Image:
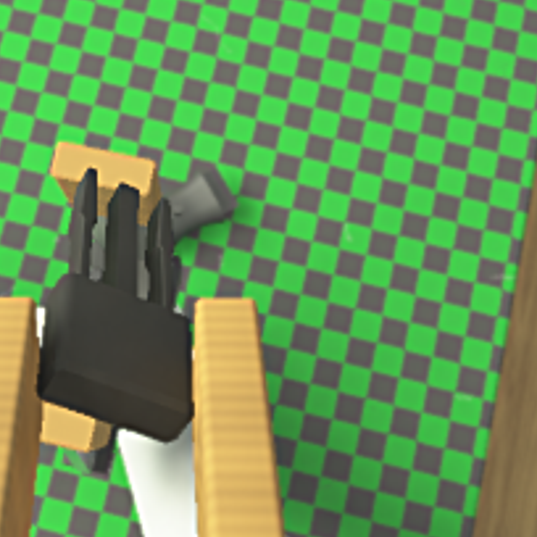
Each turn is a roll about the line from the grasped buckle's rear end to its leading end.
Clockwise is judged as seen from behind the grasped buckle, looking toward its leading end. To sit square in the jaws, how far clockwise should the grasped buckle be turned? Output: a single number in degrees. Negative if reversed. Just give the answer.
-26
